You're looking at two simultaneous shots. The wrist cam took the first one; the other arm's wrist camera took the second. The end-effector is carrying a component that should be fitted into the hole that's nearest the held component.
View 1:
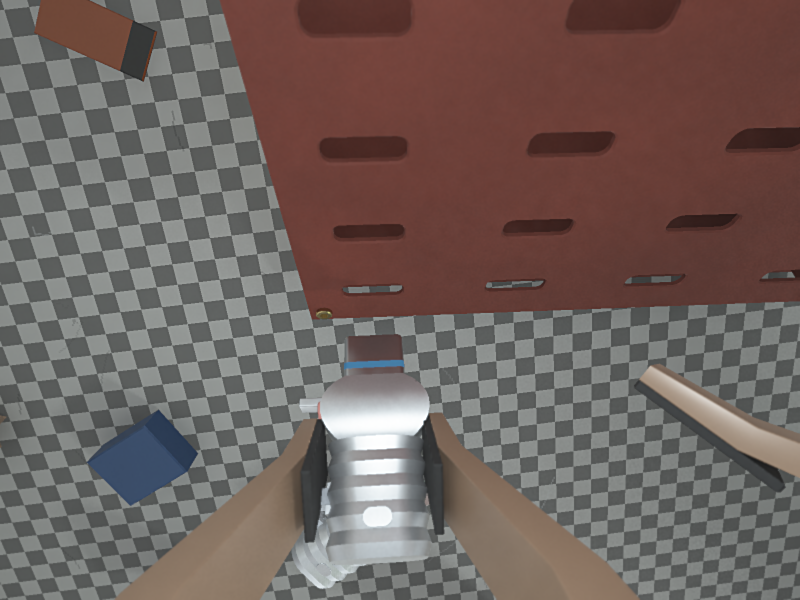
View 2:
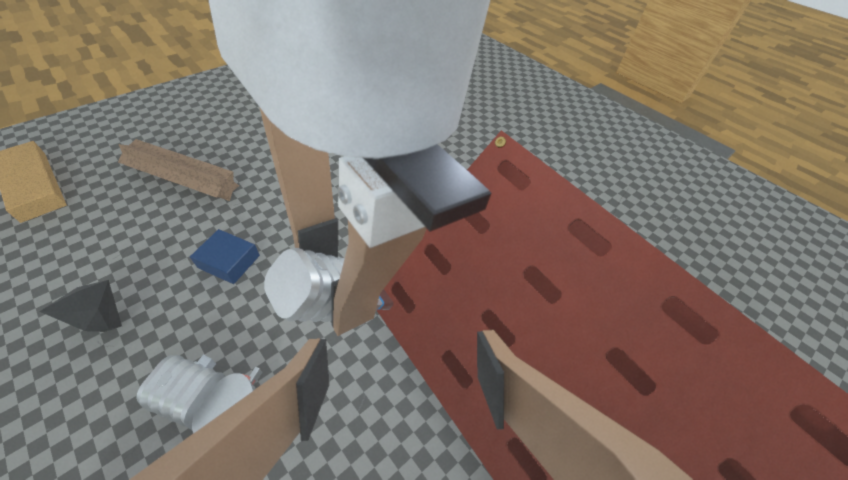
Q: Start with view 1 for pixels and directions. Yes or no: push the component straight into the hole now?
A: Yes. It's lined up and straight, so slide it straight in.
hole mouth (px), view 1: (372, 291)
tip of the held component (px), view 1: (373, 338)
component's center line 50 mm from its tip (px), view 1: (377, 497)
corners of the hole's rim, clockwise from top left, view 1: (341, 286), (402, 284), (402, 295), (343, 298)
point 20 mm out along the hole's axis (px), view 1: (373, 341)
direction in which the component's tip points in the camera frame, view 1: [-0.05, -0.85, 0.53]
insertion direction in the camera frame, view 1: [-0.05, -0.85, 0.53]
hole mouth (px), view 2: (401, 297)
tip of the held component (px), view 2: (382, 294)
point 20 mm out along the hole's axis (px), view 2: (381, 294)
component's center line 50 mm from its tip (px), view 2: (315, 286)
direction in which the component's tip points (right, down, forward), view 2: [0.50, 0.19, 0.84]
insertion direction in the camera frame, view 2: [0.50, 0.20, 0.84]
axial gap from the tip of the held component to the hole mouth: 19.2 mm
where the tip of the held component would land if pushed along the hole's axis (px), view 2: (401, 297)
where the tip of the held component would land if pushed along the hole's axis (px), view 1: (372, 291)
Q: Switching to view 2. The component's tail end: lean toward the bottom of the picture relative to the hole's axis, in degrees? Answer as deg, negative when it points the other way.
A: 0
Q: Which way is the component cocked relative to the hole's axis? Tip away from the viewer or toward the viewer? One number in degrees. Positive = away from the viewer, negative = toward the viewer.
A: 0
